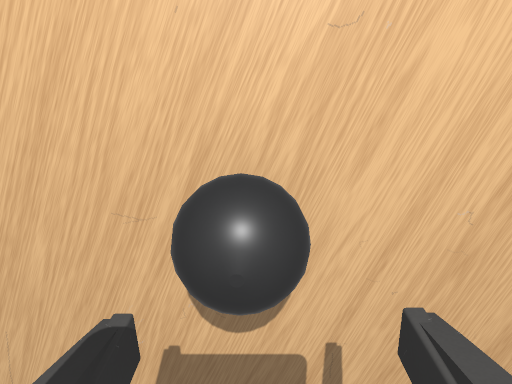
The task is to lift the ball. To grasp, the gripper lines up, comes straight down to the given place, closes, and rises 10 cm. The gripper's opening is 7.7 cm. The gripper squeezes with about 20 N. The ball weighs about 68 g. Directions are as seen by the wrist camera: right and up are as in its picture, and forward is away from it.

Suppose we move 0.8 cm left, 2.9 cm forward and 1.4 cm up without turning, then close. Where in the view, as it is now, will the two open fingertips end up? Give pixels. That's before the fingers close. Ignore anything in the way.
(143, 269) and (347, 264)

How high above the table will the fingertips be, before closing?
5.2 cm

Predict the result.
It slips out of the fingers as they lift.

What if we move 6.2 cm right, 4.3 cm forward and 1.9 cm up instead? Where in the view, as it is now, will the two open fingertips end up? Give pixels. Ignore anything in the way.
(319, 248) and (506, 244)

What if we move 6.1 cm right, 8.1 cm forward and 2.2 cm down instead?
(304, 315) and (452, 312)
